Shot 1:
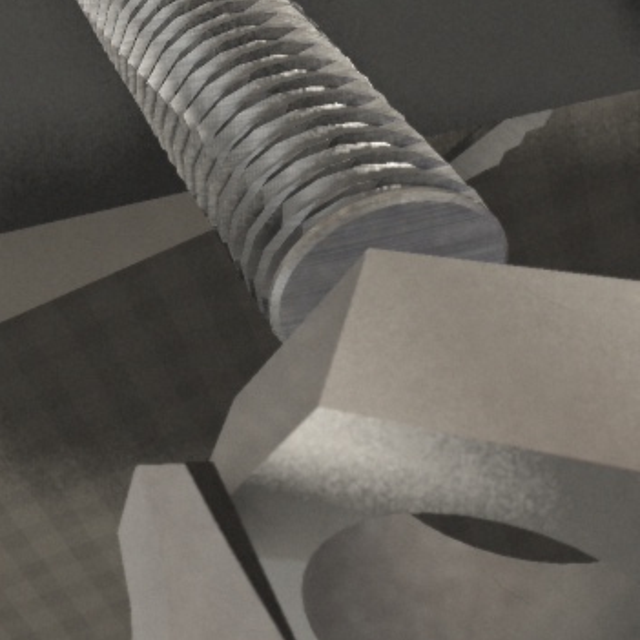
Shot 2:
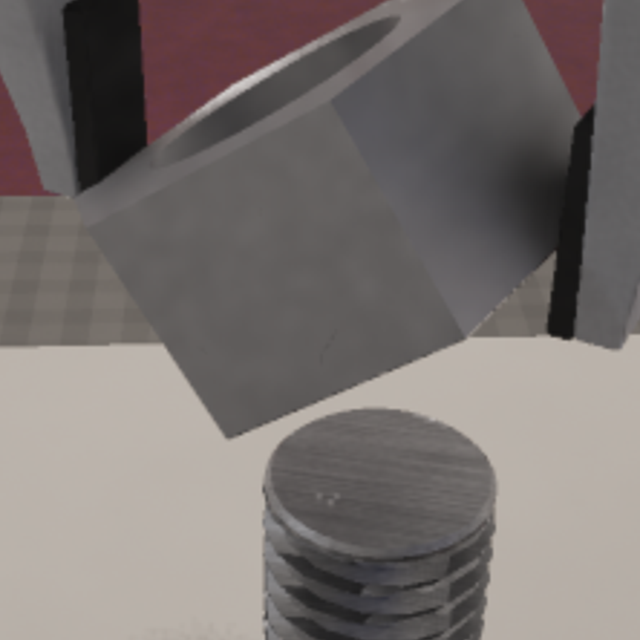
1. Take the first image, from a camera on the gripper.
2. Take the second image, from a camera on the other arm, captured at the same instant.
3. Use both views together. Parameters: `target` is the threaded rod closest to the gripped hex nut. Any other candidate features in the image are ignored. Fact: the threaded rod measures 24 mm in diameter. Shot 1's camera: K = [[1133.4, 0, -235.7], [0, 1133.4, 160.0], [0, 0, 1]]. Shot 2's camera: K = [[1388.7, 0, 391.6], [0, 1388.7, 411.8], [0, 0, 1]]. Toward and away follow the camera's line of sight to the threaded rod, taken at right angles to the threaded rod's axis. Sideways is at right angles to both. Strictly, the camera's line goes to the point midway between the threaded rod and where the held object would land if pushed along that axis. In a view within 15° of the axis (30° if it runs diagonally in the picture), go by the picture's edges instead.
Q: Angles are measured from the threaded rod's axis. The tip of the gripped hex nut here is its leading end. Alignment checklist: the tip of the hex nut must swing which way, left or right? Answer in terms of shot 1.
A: left
